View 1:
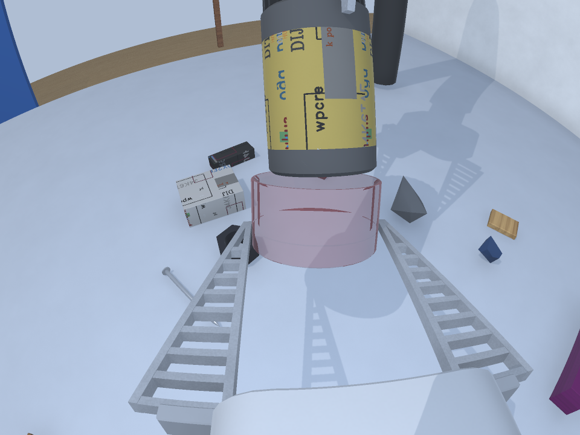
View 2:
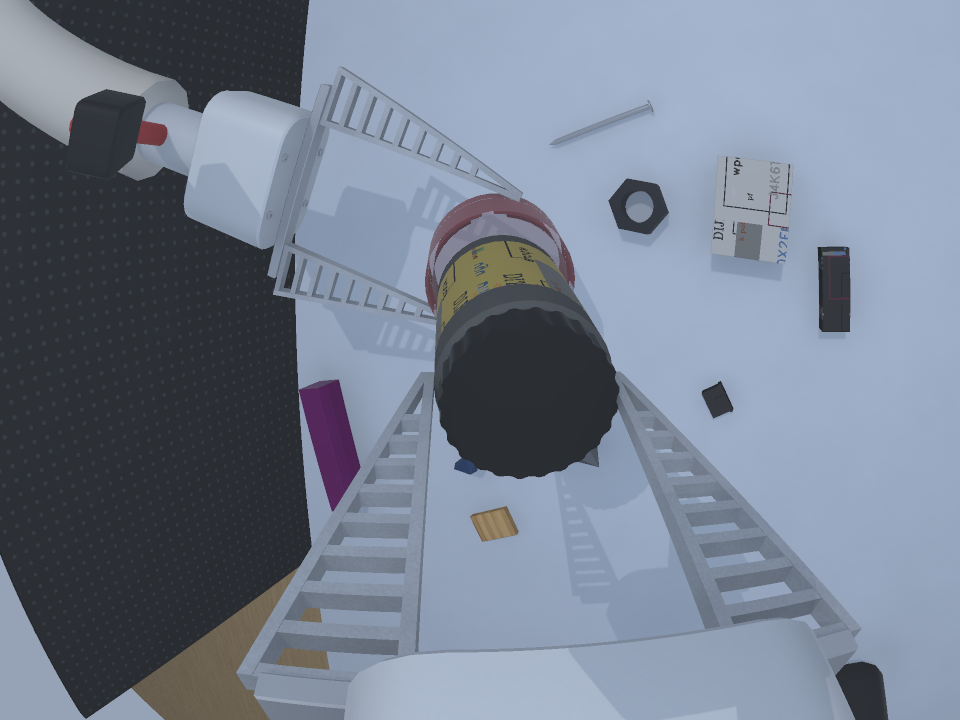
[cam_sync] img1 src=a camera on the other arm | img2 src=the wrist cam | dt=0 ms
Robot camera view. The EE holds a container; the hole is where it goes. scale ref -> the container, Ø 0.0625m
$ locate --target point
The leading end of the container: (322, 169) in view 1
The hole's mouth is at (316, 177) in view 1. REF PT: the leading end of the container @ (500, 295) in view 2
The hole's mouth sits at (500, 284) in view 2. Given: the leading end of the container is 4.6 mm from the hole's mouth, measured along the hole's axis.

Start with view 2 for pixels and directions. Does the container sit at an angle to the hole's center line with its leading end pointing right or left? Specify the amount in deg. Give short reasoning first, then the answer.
Leading end at (500, 295)
50 mm back along its center line: (511, 336)
If it were straight, that would be at (508, 342)
The difference has a component of 4.2 px right
At about 2.42 px/mm, that's 4.2 / 2.42 = 1.7 mm
Its tail end leans asin(1.7 / 50) = 2° that way, so its leading end points left
Answer: 2° left
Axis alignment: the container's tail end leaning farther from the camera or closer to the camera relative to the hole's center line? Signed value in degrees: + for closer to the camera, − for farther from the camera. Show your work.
Leading end at (500, 295)
50 mm back along its center line: (511, 336)
If it were straight, that would be at (508, 342)
The difference has a component of 5.5 px closer to the camera
At about 2.13 px/mm, that's 5.5 / 2.13 = 2.6 mm
Its tail end leans asin(2.6 / 50) = 3° that way, so its leading end points farther from the camera
Answer: 3
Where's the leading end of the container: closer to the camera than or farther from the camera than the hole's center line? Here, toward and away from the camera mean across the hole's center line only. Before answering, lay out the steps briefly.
View 2: leading end at (500, 295), hole at (500, 284)
View 1: leading end at (322, 169), hole at (316, 177)
Let g be the gap along the axis, d the offset away from view 2's camera, and s the offset to the right in view 2
s ≈ -0.9 mm
In view 2 it looks 5.4 mm out along the axis: 0.38 g + 0.93 d = 5.4
In view 1 it looks 4.9 mm out along the axis: 0.99 g + 0.09 d + 0.12 s = 4.9
Solving: g = 4.7 mm, d = 3.9 mm
Answer: farther
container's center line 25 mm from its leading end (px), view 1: (321, 126)
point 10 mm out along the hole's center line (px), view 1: (316, 160)
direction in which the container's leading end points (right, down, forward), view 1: [0.05, 0.96, 0.27]
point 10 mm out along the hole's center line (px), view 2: (501, 291)
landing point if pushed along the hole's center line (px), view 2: (500, 291)
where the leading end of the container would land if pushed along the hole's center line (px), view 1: (322, 177)
